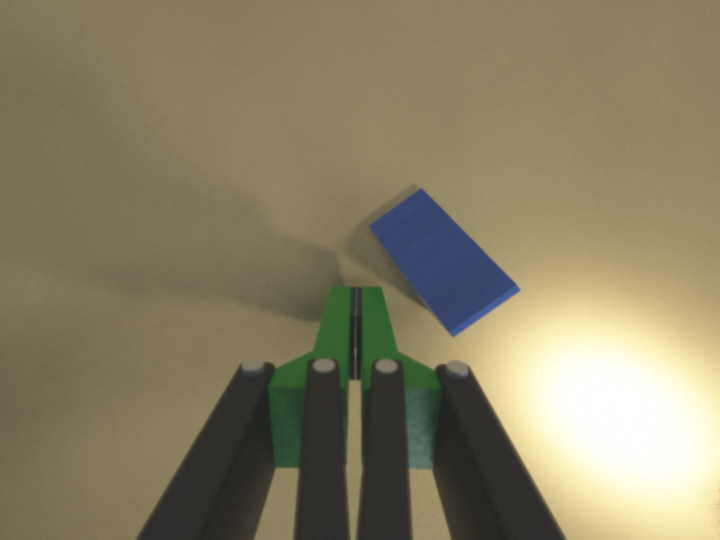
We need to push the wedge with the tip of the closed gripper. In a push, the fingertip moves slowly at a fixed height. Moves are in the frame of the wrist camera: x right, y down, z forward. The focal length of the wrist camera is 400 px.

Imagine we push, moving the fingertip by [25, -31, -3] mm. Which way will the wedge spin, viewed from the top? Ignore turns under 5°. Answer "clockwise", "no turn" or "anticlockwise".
clockwise

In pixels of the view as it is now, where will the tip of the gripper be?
[430, 225]

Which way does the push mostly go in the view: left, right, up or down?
up

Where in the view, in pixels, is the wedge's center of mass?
[440, 266]

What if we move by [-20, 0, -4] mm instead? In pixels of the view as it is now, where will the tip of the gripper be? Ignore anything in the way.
[293, 318]

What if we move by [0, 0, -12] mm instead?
[355, 321]

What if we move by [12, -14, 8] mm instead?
[388, 276]

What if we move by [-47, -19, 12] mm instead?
[227, 261]
